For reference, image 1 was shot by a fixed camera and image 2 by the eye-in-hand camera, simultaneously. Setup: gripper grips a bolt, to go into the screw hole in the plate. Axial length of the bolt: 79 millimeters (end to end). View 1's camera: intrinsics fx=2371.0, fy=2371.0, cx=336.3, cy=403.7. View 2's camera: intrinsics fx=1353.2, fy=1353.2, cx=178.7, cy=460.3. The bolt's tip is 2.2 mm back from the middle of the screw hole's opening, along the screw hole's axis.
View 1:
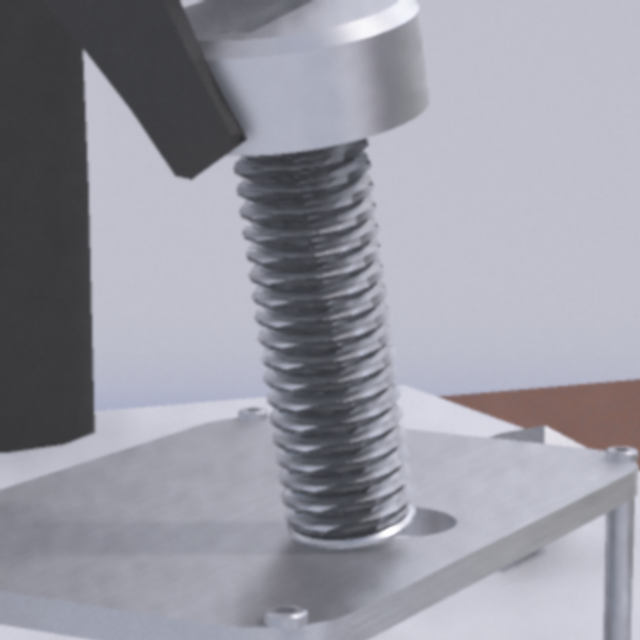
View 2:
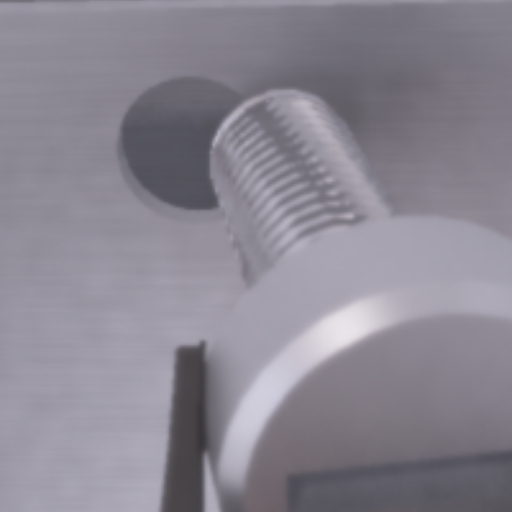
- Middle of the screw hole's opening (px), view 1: [387, 521]
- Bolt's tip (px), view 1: [351, 524]
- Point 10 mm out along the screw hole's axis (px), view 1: [388, 458]
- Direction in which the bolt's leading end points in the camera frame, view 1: [0.13, 0.92, 0.36]
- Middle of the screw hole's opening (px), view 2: [192, 152]
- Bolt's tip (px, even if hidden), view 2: [278, 156]
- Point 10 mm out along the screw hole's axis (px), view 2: [184, 179]
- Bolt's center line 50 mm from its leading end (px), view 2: [359, 329]
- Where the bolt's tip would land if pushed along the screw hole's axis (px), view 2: [279, 150]
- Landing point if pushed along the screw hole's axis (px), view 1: [351, 538]
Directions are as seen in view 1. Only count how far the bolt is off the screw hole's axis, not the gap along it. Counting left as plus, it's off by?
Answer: 5.6 mm
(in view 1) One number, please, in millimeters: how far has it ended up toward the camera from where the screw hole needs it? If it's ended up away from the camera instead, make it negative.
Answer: +10.8 mm
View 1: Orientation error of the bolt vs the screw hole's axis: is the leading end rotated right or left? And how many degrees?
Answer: Right, 7.2°
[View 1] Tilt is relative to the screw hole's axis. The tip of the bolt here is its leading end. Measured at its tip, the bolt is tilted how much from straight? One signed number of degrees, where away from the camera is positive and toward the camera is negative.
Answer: +10.8°
